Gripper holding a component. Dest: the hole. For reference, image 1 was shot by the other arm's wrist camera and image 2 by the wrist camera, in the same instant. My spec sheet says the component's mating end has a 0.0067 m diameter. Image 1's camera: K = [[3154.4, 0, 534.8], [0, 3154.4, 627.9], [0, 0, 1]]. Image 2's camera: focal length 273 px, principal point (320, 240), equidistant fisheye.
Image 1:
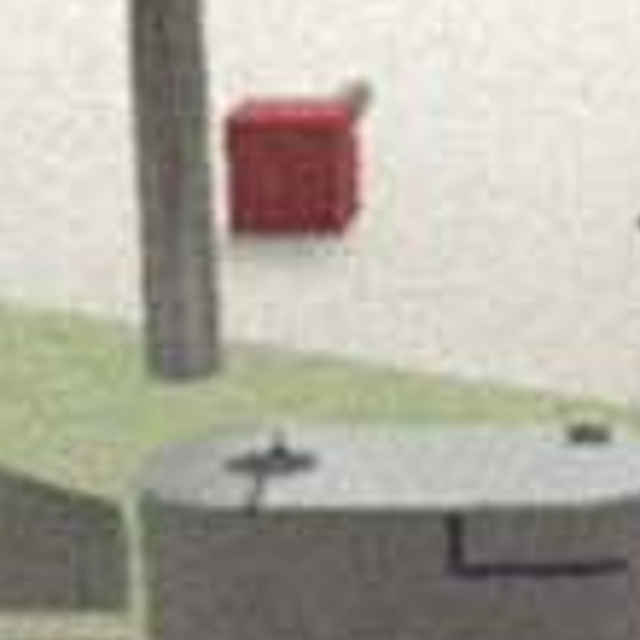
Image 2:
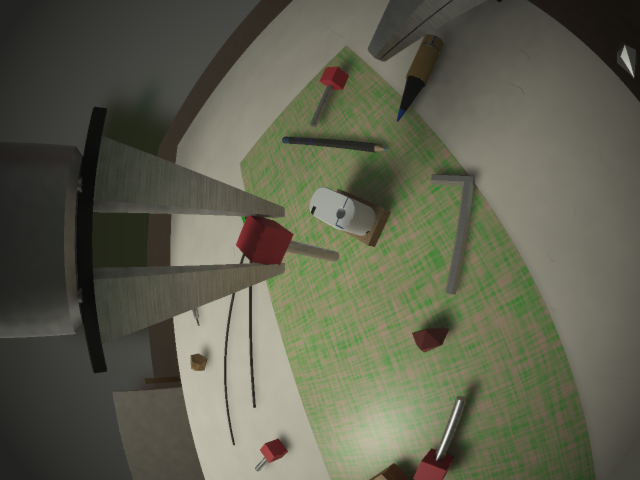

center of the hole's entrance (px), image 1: (271, 463)
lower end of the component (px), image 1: (184, 372)
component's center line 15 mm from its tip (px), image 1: (175, 202)
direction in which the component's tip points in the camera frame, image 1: [0.01, 0.93, 0.37]
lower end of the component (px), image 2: (335, 256)
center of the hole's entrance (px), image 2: (340, 213)
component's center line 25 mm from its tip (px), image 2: (307, 250)
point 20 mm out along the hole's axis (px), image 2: (320, 205)
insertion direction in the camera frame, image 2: [0.67, 0.15, 0.73]
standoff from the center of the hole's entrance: 0 mm
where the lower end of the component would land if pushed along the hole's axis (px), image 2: (335, 256)
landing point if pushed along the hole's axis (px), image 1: (184, 375)
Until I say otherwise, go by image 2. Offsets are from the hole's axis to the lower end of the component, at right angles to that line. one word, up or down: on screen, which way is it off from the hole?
down
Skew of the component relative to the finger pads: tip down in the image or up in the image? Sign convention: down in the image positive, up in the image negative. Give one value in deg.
+11
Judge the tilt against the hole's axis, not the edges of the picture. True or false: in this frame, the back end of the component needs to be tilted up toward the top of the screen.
False
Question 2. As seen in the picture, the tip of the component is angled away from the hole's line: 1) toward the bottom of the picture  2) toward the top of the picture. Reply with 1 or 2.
1
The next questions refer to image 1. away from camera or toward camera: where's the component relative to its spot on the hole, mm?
away from camera, 28 mm
